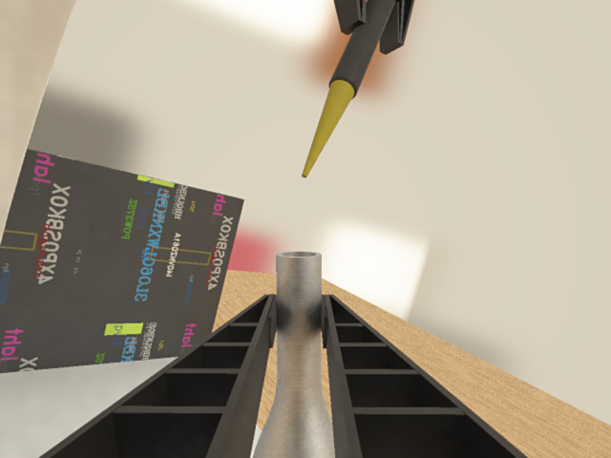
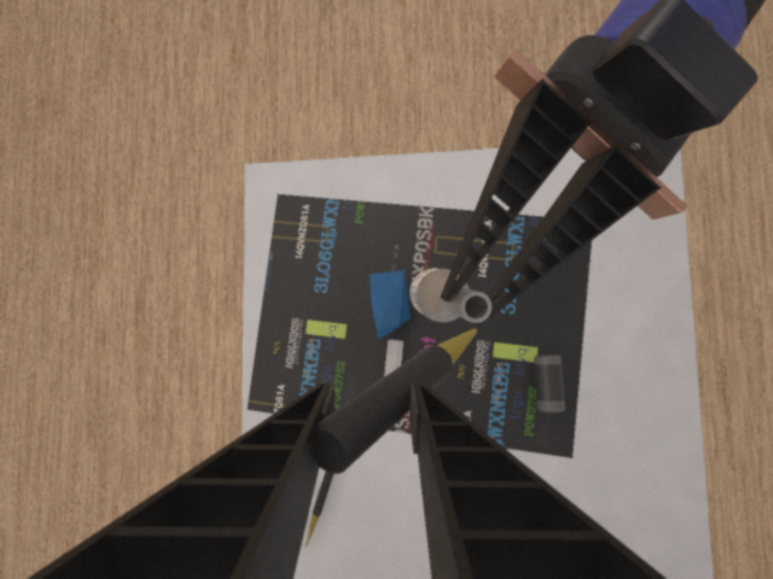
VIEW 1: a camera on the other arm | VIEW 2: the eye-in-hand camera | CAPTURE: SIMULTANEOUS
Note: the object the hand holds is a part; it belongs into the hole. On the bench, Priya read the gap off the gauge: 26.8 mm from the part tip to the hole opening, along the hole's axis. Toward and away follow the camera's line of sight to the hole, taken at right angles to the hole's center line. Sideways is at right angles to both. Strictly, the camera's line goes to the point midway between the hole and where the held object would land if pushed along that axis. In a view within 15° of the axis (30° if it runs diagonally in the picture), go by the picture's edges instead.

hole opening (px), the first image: (298, 254)
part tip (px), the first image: (304, 176)
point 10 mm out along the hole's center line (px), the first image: (298, 224)
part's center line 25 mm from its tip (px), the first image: (327, 124)
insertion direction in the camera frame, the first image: [0.00, 1.00, 0.10]
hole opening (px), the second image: (476, 307)
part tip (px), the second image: (474, 330)
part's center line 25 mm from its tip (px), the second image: (454, 347)
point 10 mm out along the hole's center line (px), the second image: (482, 309)
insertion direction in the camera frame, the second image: [-0.08, -0.08, 0.99]
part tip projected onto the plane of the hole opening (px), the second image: (459, 322)
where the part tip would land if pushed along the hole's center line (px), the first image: (304, 249)
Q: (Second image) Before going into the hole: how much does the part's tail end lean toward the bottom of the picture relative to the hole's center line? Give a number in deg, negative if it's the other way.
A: 19
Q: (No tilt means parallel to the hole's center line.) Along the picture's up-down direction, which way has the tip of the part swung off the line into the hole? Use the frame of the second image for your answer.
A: Upward
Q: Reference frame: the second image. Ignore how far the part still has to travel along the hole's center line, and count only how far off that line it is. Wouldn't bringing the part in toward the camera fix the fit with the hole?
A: No
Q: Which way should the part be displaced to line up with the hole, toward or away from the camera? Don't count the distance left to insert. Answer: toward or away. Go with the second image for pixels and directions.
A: away
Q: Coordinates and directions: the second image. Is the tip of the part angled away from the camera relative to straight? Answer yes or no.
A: yes
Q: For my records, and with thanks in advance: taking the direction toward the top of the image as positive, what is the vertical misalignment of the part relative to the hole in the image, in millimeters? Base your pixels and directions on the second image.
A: -10.1 mm
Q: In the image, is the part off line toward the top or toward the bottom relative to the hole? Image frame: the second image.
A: Toward the bottom
